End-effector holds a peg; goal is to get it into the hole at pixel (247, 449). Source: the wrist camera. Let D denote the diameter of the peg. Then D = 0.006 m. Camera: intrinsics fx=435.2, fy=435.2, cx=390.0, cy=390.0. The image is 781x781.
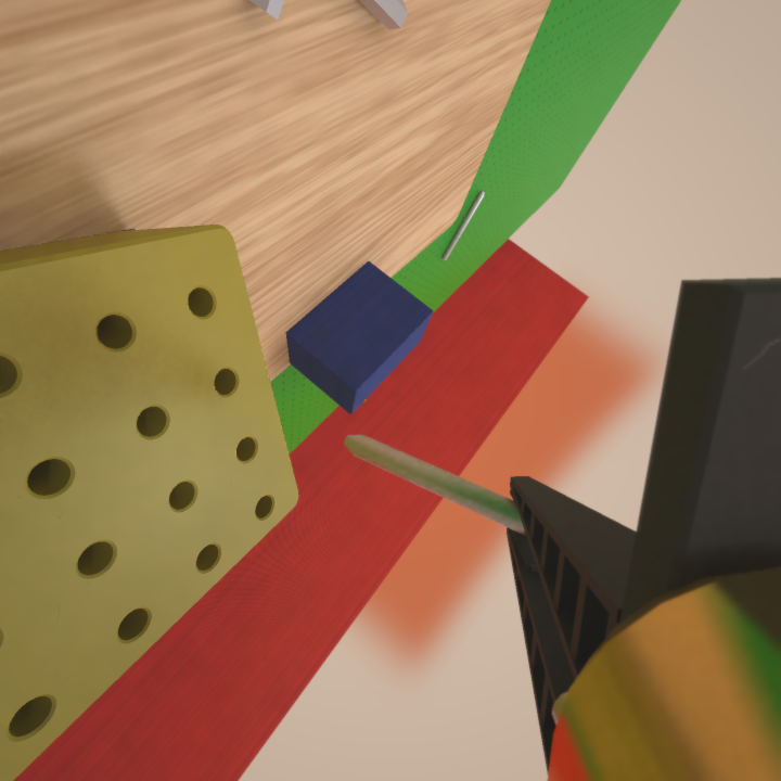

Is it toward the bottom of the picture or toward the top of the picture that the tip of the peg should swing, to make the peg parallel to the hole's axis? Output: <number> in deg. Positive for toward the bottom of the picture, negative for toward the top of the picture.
9
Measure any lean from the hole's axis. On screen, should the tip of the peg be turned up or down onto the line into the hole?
down
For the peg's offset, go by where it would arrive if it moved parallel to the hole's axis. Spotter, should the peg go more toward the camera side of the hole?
Yes
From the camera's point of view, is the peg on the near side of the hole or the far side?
The far side.
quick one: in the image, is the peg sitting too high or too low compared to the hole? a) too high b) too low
a
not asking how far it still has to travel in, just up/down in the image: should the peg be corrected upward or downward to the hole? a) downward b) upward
a
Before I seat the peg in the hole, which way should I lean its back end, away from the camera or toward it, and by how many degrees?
Toward the camera, by 6 degrees.
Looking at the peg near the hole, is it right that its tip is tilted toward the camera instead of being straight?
Yes
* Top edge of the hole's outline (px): (251, 437)
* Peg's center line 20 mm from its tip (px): (413, 469)
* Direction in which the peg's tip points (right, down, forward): [-0.85, -0.32, 0.41]
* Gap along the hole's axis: 27.8 mm
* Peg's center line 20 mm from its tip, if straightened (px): (414, 455)
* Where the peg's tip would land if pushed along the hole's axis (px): (271, 422)
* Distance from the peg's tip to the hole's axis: 11.1 mm
